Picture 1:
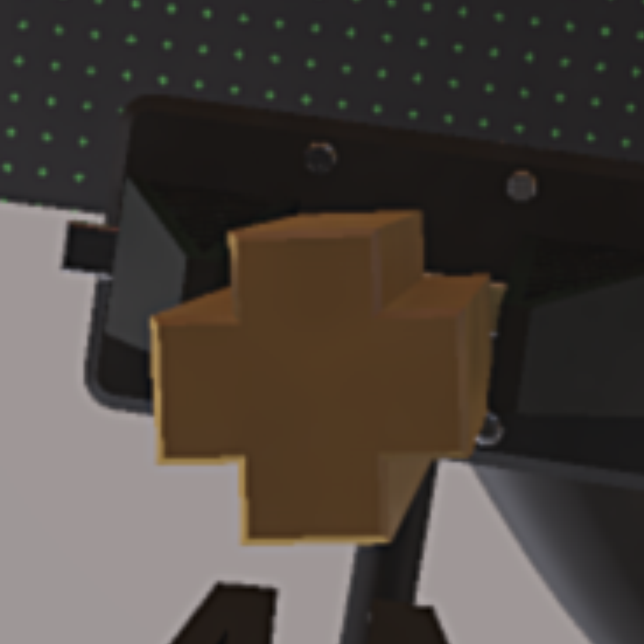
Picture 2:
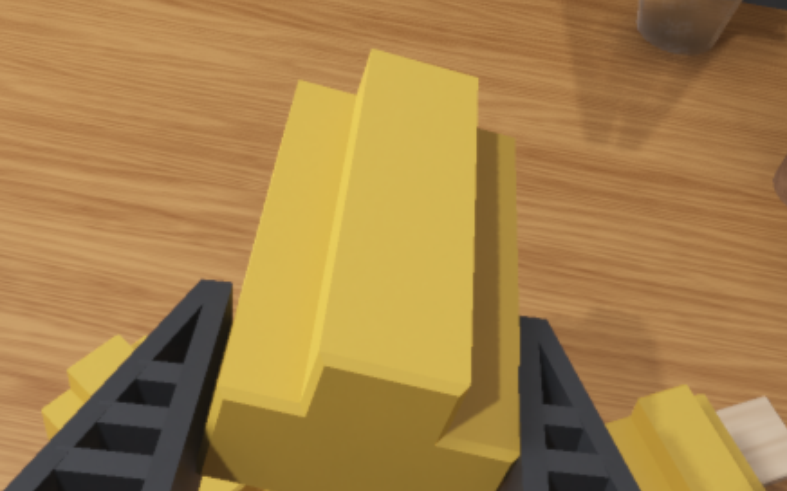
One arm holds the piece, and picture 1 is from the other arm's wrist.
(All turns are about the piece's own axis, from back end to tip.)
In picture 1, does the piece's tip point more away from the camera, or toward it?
Toward
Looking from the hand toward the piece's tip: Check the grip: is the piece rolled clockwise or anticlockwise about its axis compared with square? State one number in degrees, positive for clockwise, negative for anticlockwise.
10
